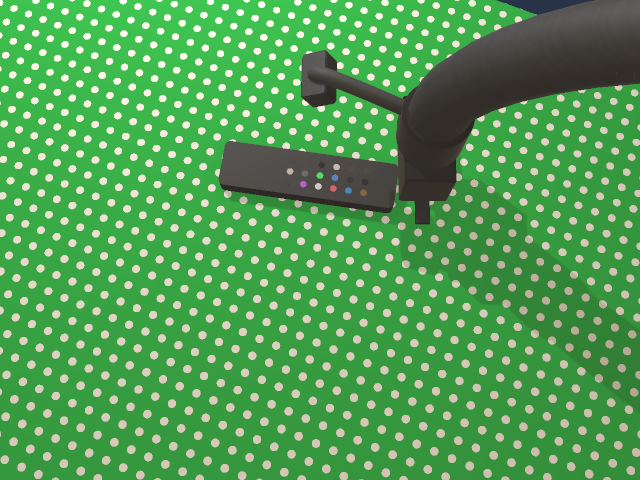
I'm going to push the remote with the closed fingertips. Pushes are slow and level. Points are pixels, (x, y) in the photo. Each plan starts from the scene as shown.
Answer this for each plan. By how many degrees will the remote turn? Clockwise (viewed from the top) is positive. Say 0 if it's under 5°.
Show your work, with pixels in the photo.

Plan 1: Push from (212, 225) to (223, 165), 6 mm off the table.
Center of mass: (308, 177)
Looking along the push, its line passes 93 mm left of the center of mass.
Pushing on the left turns it clockwise.
Answer: 15

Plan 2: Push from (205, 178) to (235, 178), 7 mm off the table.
Center of mass: (308, 177)
The line of the push goes through the center of mass.
That leaves almost no lever to turn it.
Answer: 0
